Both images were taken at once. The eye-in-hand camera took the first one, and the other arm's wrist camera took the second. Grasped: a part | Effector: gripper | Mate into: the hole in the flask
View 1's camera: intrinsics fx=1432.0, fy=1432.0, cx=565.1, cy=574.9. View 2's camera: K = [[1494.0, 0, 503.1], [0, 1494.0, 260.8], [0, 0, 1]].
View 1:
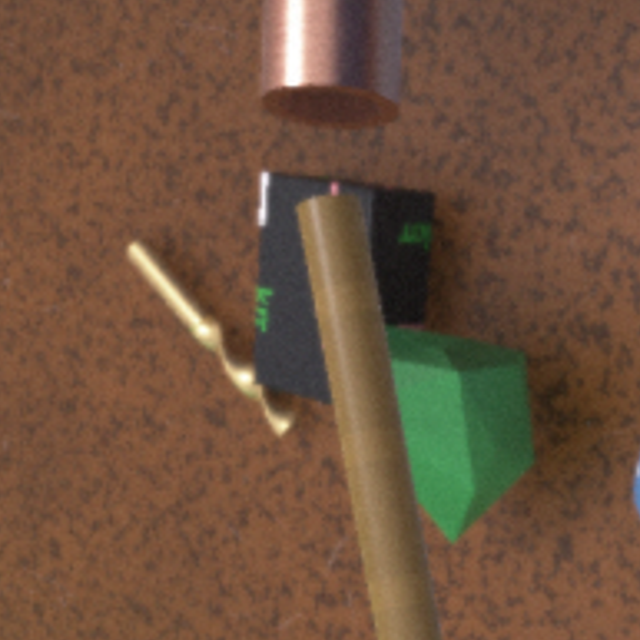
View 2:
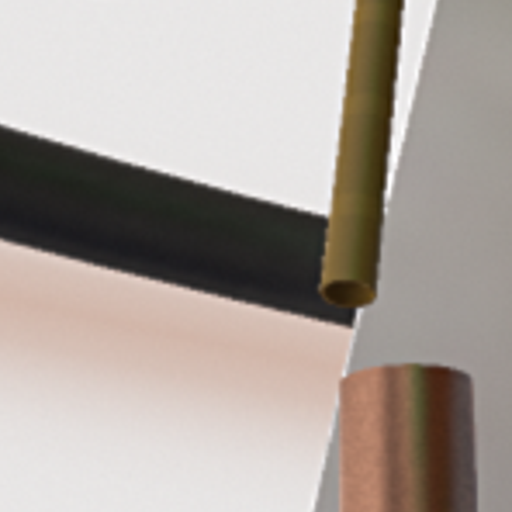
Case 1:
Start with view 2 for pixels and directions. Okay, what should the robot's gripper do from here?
Tilt the part's back end 5 degrees to the left and 11 degrees toward the viewer, pivoting on its tip. Move the part 6 mm to the right and 4 mm toward the viewer. Then guide it straight in.

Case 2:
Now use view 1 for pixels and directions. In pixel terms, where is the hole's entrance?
(330, 107)

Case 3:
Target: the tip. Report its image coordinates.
(328, 203)

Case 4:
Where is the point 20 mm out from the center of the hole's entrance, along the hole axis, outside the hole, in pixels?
(325, 316)

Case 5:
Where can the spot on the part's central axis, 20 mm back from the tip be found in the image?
(369, 420)

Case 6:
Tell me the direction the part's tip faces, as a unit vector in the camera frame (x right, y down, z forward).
[-0.18, -0.98, 0.00]

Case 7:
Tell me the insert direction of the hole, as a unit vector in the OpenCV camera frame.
[0.02, -1.00, 0.00]

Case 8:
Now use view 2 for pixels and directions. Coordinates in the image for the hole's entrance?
(405, 383)

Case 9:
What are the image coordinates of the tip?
(348, 294)

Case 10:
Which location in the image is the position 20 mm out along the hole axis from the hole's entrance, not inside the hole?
(401, 196)

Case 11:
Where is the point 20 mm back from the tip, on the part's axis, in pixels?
(365, 138)

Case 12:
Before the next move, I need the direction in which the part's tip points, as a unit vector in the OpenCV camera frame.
[-0.04, 0.85, -0.53]

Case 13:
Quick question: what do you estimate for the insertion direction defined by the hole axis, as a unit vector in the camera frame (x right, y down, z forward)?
[0.04, 0.93, -0.36]

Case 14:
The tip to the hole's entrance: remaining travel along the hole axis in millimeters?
11 mm

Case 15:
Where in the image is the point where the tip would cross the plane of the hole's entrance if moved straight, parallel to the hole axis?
(349, 397)

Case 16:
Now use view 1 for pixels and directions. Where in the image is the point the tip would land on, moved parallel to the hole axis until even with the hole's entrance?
(331, 82)
